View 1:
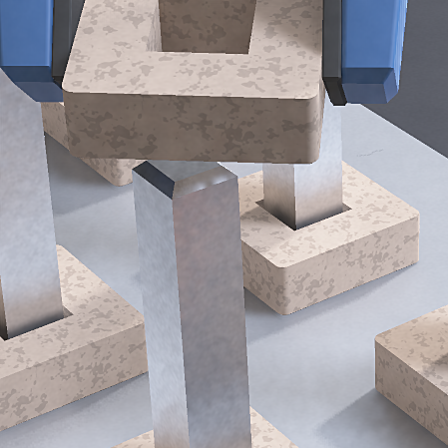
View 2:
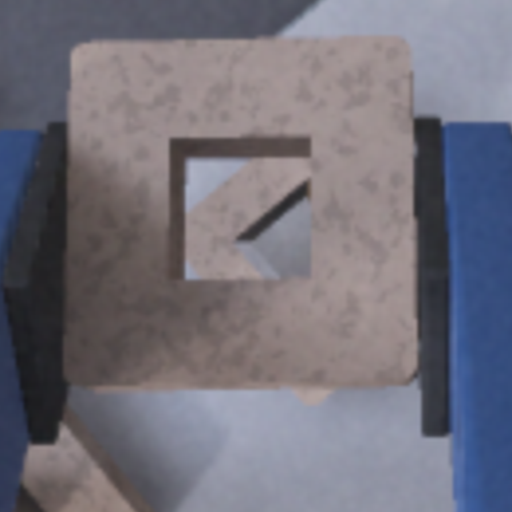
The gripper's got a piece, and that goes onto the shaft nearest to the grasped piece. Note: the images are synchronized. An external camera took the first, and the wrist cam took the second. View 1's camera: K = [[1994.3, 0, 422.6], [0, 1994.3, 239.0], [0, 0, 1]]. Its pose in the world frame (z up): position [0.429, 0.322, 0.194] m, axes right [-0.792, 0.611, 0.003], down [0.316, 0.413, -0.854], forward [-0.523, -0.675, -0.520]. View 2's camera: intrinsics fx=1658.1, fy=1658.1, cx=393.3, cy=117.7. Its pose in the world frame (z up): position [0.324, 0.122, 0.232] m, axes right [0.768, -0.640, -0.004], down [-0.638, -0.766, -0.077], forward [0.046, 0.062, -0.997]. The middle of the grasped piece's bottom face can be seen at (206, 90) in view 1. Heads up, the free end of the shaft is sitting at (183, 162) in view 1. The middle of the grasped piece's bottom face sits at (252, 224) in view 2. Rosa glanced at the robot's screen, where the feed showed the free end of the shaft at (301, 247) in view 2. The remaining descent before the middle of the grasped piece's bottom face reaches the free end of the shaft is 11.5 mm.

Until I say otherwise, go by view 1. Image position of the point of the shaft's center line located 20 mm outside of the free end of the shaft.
(174, 20)
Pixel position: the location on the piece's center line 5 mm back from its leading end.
(204, 56)
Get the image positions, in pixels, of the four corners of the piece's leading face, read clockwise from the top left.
(103, 20), (332, 27), (318, 166), (67, 158)
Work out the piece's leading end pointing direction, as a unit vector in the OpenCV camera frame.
[-0.02, 0.77, 0.63]
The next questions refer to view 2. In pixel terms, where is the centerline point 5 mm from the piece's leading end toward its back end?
(246, 215)
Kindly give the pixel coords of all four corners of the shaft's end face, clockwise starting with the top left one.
(250, 242), (306, 197), (351, 252), (296, 297)
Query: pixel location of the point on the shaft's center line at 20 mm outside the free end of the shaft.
(287, 247)
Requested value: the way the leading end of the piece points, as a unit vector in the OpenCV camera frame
[0.03, 0.22, 0.98]
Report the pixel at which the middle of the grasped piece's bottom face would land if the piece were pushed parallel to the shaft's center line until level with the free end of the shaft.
(263, 226)
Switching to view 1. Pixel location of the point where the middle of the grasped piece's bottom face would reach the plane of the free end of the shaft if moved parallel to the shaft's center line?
(210, 171)
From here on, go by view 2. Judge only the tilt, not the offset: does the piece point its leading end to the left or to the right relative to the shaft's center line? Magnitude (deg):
Right, 1°
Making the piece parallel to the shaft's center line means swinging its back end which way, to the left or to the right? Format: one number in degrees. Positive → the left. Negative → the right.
-1
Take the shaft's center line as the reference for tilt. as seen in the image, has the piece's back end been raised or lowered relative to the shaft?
it's been raised.
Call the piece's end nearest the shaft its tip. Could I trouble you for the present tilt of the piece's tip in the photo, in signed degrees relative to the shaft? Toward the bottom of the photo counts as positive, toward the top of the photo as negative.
+8°
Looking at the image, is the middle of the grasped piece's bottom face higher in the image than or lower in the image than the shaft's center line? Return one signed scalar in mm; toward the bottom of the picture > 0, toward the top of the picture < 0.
-2
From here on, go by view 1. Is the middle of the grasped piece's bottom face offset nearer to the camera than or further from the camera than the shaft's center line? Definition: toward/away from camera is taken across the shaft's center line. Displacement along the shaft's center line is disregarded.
Nearer
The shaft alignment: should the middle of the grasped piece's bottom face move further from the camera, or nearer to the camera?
Further
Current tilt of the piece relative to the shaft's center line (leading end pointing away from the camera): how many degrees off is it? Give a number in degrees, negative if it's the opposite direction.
8
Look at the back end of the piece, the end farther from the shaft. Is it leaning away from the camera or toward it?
Toward it
